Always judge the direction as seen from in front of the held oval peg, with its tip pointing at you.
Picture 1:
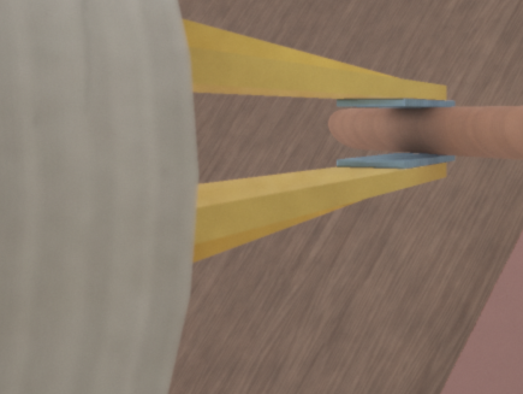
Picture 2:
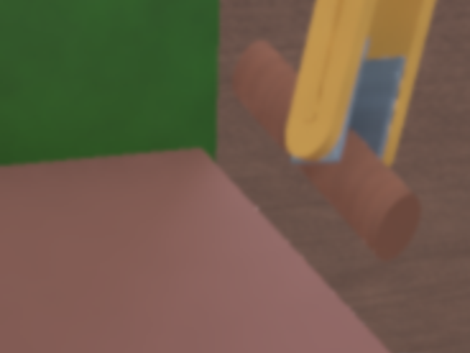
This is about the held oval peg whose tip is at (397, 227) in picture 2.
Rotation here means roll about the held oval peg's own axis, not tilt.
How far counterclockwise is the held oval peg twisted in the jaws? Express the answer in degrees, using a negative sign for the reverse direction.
17

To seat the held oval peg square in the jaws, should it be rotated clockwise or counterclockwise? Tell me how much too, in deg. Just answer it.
Clockwise, 17°
